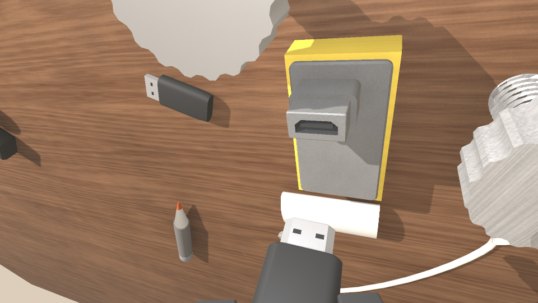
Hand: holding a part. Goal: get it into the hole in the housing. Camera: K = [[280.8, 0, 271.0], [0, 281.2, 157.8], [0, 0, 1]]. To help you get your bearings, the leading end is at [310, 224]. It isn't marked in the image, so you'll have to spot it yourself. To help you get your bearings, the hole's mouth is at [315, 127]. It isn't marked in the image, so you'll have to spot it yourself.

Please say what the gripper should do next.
Swing the part's rear end 5 degrees left and 5 degrees closer to the camera, pivoting on its leading end. Turn it 9 degrees counterclockwise, as seen from its rear end. Move the part 0.81 cm left and 1.21 cm closer to the camera. Then push it straight in.
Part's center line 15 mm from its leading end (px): [300, 276]
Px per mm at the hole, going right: 3.0
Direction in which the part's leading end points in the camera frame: [0.26, -0.69, 0.68]
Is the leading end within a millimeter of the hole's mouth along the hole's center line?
No
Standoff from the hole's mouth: 2.95 cm
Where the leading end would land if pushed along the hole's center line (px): [329, 161]
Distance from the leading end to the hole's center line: 1.46 cm
